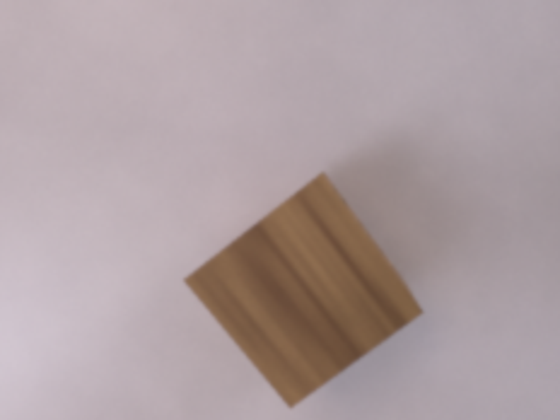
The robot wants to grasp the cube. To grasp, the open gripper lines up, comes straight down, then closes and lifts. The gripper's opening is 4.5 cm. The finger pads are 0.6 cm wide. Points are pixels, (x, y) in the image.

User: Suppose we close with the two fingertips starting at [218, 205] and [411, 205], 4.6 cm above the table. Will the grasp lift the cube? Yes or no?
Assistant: No
